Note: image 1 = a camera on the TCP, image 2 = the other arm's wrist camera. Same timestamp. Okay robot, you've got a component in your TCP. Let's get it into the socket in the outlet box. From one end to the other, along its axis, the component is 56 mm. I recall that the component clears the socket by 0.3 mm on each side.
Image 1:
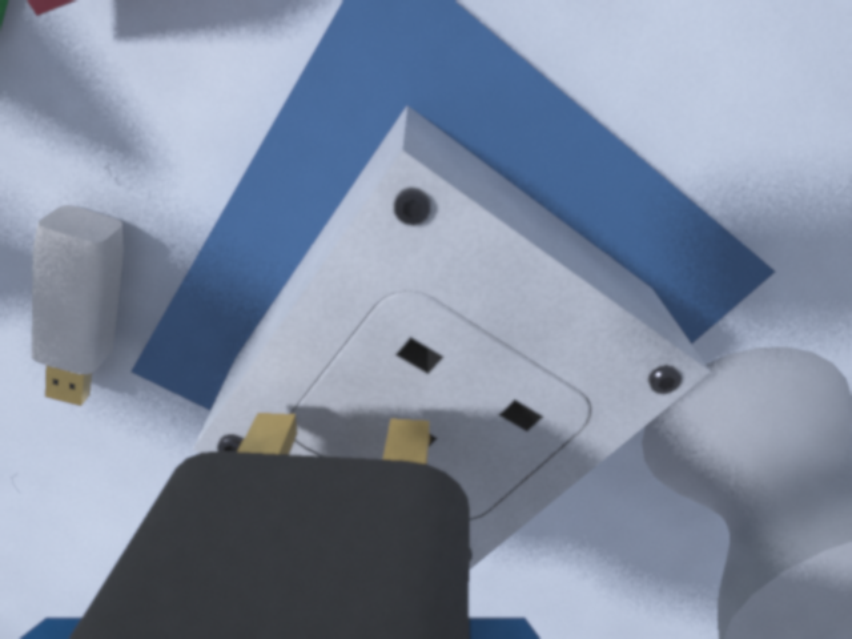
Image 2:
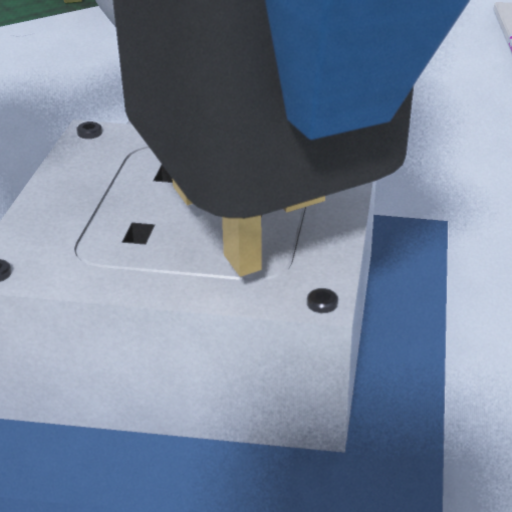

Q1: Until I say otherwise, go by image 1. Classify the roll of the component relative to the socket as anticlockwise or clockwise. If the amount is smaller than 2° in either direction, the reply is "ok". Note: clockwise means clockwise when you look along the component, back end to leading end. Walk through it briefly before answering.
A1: Across its leading end, its midline runs from (267, 462) to (429, 471)
Matched to the socket, that would run from (277, 426) to (414, 504)
So it's rolled about 36° anticlockwise
So: Anticlockwise
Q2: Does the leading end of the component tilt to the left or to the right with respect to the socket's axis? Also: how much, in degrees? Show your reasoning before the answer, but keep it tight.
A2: Leading end at (347, 466)
30 mm back along its center line: (303, 633)
If it were straight, that would be at (322, 638)
The difference has a component of 18.6 px to the left
At about 7.81 px/mm, that's 18.6 / 7.81 = 2.4 mm
Its back end leans asin(2.4 / 30) = 5° that way, so its leading end points to the right
So: Right, 5°
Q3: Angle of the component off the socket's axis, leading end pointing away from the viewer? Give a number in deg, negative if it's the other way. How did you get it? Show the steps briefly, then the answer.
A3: If it were straight, the component would be seen about 46° from end-on
It's seen about 45° from end-on
Its back end leans 46 - 45 = 1° toward the viewer, so its leading end points away from the viewer
So: 1
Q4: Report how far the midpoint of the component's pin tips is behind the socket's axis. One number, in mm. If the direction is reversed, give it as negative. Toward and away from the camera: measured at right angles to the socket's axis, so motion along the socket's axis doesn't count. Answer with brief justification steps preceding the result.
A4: Image 1: leading end at (347, 466), socket at (438, 421)
Image 2: leading end at (263, 213), socket at (202, 206)
Let g be the gap along the axis, d the offset away from image 1's camera, and s the offset to the right in image 1
s ≈ -15.4 mm
In image 1 it looks 7.3 mm out along the axis: 0.66 g + 0.75 d + 0.08 s = 7.3
In image 2 it looks 10.8 mm across the axis (right is positive): 0.95 d - 0.31 s = 10.8
Solving: g = 5.7 mm, d = 6.3 mm
So: 6.3
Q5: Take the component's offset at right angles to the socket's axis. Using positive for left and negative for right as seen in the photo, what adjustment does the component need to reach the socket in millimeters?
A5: -15.4 mm
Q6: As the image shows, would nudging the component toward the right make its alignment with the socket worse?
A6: No
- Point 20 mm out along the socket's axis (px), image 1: (441, 512)
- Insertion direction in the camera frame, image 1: [0.00, -0.52, 0.85]
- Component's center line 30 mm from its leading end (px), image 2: (263, 64)
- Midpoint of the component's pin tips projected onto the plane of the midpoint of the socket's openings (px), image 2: (264, 240)
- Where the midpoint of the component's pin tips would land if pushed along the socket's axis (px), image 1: (351, 443)
